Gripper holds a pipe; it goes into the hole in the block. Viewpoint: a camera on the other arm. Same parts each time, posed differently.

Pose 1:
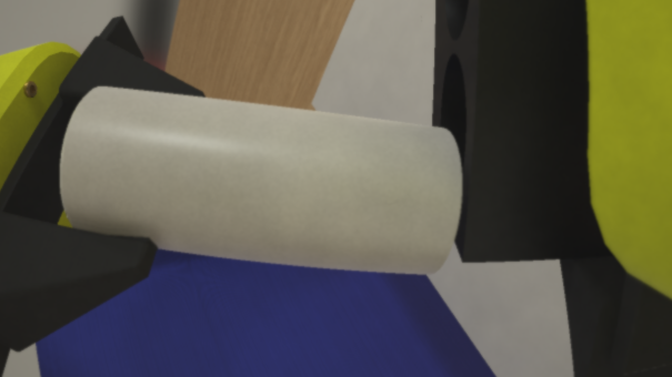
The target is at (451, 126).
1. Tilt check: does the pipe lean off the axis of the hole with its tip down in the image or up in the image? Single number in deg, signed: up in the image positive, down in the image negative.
-5.5

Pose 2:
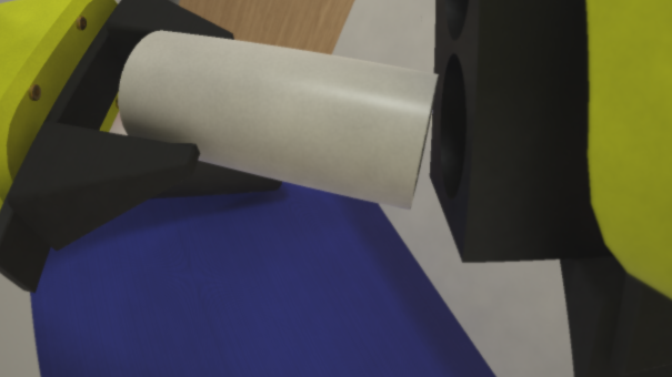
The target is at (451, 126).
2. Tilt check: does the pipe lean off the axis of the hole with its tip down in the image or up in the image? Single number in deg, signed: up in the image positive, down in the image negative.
-10.6

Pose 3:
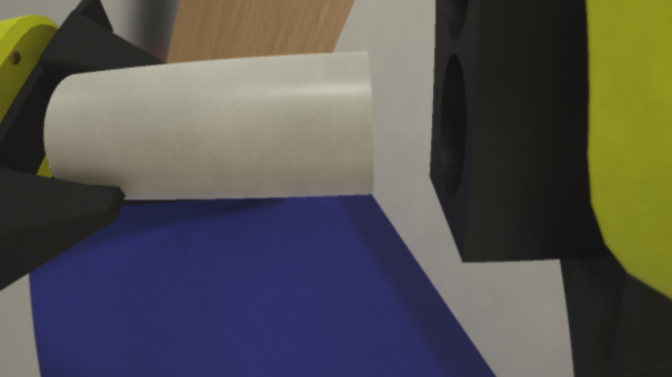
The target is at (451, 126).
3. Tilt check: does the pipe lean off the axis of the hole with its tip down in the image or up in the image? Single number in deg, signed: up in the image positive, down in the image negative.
3.0

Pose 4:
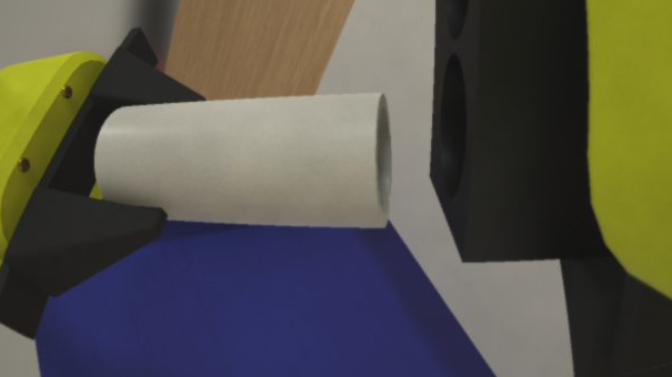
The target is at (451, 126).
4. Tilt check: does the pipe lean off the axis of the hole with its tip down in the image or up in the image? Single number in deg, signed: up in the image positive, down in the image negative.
1.8

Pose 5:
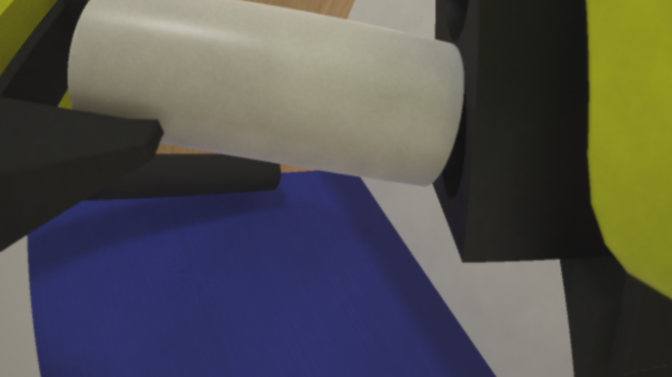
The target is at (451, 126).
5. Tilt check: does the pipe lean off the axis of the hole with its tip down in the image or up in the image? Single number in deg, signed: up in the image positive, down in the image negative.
-9.4

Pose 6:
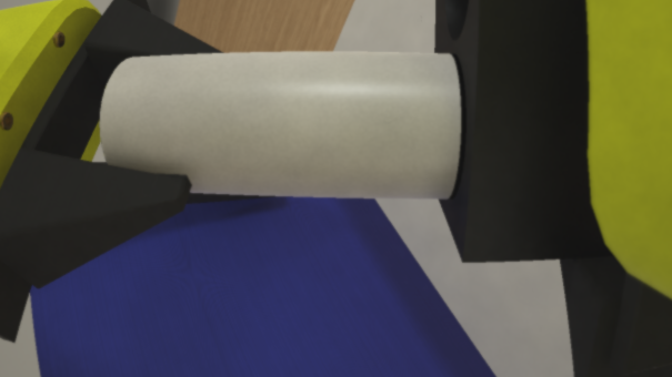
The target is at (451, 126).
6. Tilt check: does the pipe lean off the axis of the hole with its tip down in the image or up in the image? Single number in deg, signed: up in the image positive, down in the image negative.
0.0

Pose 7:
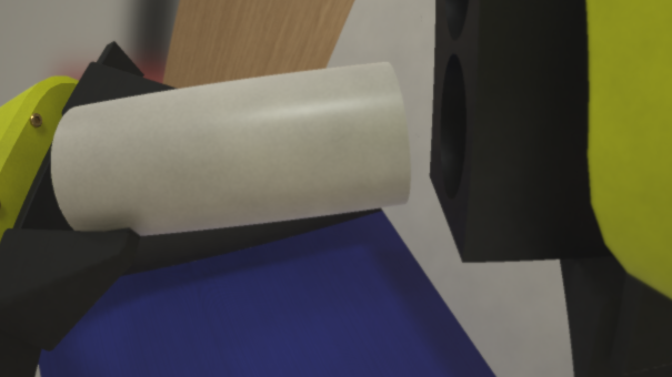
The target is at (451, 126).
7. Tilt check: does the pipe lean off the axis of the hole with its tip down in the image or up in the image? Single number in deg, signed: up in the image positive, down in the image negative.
7.9

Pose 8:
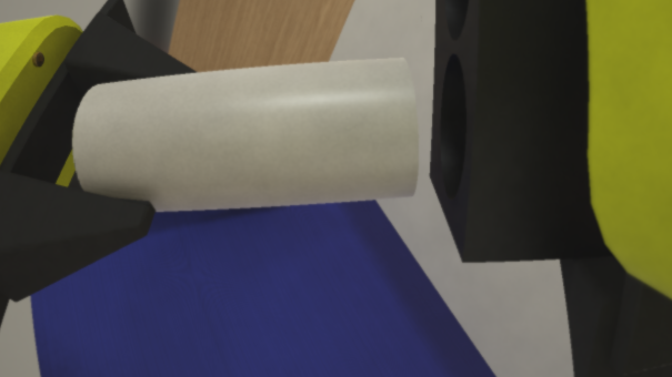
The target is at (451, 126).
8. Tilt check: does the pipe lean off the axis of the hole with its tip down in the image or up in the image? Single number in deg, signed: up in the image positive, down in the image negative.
4.5
